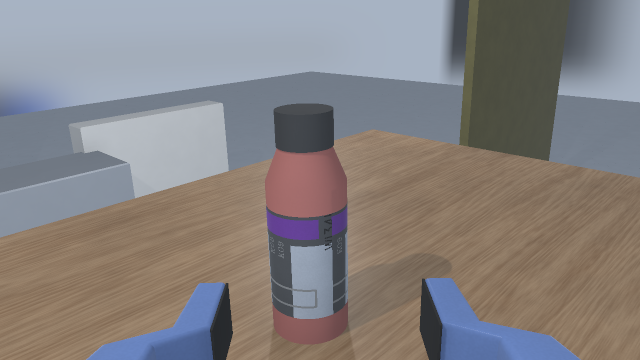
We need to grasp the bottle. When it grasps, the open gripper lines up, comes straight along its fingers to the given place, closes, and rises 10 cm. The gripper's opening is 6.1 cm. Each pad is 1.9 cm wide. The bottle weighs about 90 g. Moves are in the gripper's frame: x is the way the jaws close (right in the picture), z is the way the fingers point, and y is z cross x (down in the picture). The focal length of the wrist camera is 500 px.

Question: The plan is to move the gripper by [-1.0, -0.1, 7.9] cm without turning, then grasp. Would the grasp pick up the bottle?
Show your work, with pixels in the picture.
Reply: Open fingertips: [237, 211] and [367, 209]
Their height above the table: 7.0 cm
Way in: clear.
The fingers overlap it by 0.6 cm from their tips.
They meet a corner or a slope.
That's too steep for friction to hold.
Answer: No
